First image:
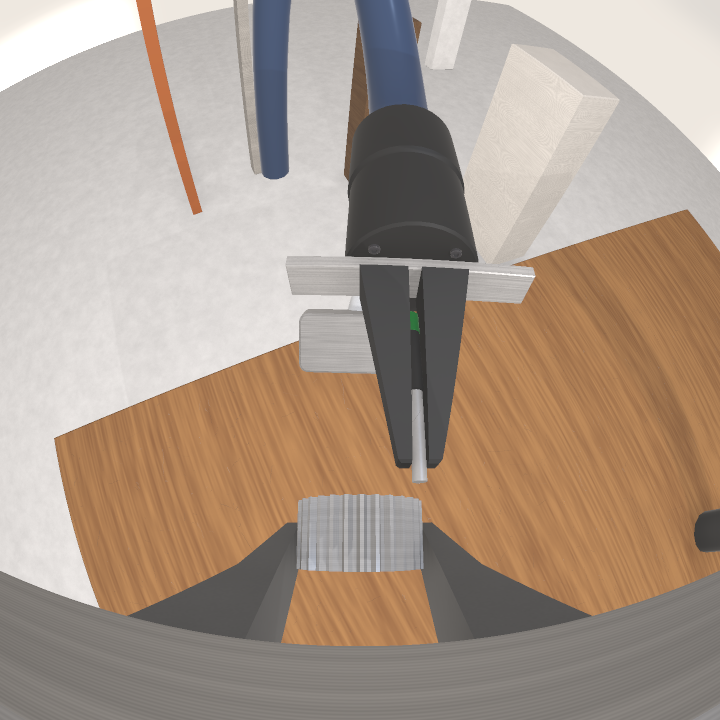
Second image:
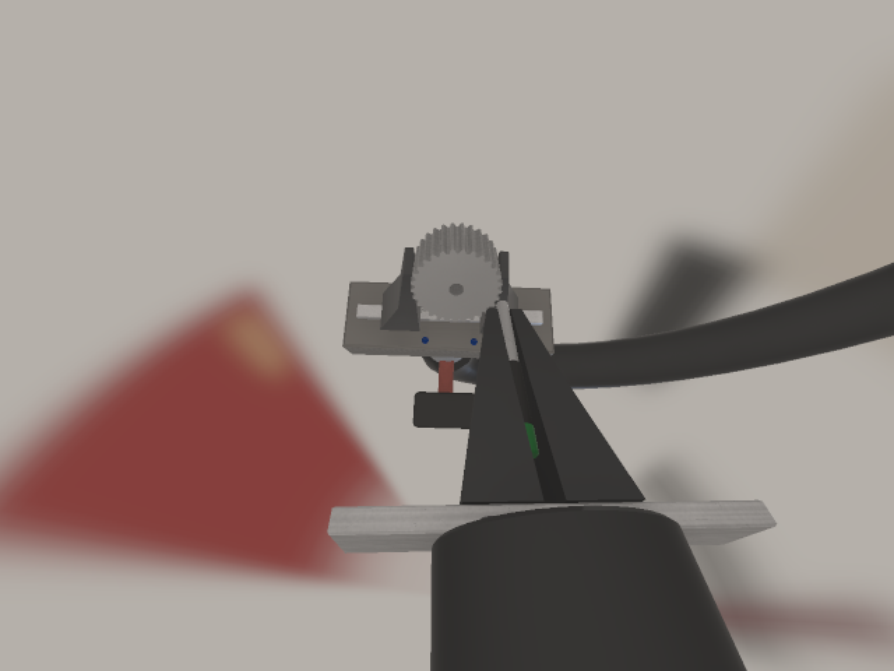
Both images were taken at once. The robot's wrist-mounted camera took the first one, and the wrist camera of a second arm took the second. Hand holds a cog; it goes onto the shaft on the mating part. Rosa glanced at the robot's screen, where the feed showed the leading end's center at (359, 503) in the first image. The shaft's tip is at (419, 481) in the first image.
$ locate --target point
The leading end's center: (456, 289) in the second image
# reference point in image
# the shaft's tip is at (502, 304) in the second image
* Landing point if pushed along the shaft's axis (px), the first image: (359, 483)
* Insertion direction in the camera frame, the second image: [0.00, 0.72, -0.70]
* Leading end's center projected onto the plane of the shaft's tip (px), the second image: (456, 299)
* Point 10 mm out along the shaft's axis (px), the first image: (420, 510)
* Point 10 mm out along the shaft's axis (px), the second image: (499, 290)
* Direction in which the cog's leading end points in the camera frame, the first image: [0.00, -0.87, 0.49]
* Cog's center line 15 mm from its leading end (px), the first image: (359, 547)
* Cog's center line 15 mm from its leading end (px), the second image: (456, 270)
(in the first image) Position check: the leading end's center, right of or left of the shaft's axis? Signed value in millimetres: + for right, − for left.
-20.5
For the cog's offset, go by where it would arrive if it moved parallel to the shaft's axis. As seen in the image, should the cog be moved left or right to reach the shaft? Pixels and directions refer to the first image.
Right
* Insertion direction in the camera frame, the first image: [0.00, -0.88, 0.48]
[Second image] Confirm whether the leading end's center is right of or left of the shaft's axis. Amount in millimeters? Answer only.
19.7 mm left
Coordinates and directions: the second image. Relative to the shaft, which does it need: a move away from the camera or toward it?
away
